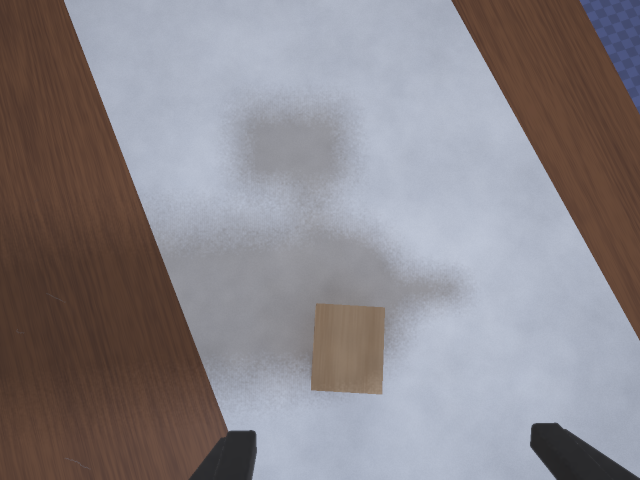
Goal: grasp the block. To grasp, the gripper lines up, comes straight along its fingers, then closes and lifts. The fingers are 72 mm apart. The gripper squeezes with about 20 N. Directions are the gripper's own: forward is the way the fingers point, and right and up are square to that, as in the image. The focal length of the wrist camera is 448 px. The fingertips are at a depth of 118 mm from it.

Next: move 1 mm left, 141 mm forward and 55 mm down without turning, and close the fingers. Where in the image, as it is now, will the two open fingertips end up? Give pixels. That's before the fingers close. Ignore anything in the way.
(284, 382) and (405, 380)

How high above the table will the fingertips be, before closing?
10 mm

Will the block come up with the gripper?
Yes.
